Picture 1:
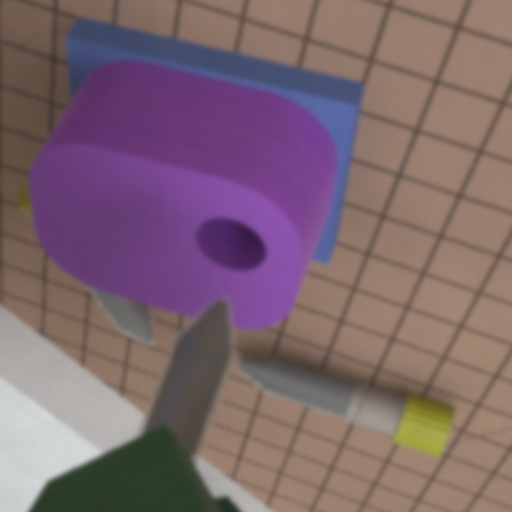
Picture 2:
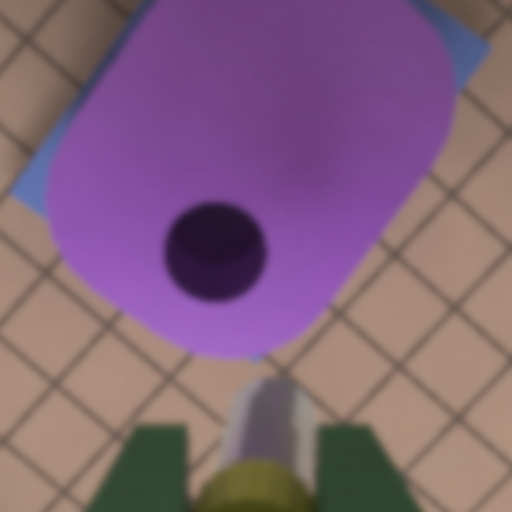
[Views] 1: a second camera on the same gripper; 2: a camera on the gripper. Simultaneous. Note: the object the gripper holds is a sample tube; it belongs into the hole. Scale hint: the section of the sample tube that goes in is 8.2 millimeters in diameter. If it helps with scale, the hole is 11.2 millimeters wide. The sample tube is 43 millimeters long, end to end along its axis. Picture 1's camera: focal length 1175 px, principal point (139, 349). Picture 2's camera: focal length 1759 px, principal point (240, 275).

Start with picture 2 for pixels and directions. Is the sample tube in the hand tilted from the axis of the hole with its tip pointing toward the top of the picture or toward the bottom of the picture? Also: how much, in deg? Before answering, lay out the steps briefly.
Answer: Tip at (275, 396)
30 mm back along its center line: (258, 502)
If it were straight, that would be at (282, 508)
The difference has a component of 6.2 px toward the top of the picture
At about 11.6 px/mm, that's 6.2 / 11.6 = 0.5 mm
Its tail end leans asin(0.5 / 30) = 1° that way, so its tip points toward the bottom of the picture
So: down, 1°

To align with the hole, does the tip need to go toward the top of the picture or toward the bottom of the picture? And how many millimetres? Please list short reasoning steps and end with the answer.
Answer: Tip at (275, 396), hole at (215, 252)
Gap along the axis ≈ 19.0 mm
Pushed straight in, it lands at (271, 343)
Its miss has a component of 90.3 px toward the bottom of the picture
Scale that way ≈ 9.01 px/mm
Offset = 90.3 / 9.01 = 10.0 mm
So: up, 10.0 mm

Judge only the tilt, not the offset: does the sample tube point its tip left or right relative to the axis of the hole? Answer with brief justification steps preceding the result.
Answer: Tip at (275, 396)
30 mm back along its center line: (258, 502)
If it were straight, that would be at (282, 508)
The difference has a component of 23.6 px left
At about 12.33 px/mm, that's 23.6 / 12.33 = 1.9 mm
Its tail end leans asin(1.9 / 30) = 4° that way, so its tip points right
So: right
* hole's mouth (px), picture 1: (230, 244)
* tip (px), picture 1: (223, 299)
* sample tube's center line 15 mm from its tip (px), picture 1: (188, 391)
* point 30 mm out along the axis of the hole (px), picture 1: (162, 399)
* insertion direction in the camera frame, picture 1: [0.36, -0.75, 0.55]
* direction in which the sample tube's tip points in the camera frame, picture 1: [0.33, -0.79, 0.51]
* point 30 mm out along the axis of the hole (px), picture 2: (210, 327)
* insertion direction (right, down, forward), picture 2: [0.00, -0.24, 0.97]
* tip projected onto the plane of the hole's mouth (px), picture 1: (265, 202)

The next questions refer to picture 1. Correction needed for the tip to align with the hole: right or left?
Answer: left

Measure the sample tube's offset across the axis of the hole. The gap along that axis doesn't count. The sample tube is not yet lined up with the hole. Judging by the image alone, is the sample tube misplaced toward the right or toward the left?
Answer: Toward the right

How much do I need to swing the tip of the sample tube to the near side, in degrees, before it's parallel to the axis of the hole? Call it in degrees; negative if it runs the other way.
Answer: -3

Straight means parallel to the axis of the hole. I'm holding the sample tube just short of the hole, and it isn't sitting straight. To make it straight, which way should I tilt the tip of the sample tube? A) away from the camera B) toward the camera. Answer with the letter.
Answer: A
